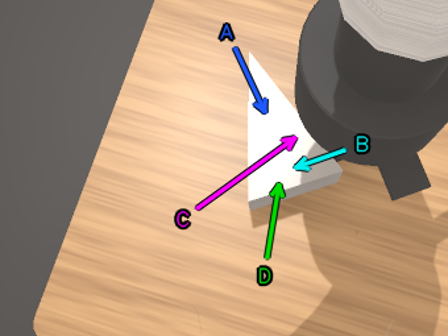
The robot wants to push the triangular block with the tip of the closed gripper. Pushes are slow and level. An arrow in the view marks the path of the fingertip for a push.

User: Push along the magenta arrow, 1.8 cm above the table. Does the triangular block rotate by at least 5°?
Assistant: Yes
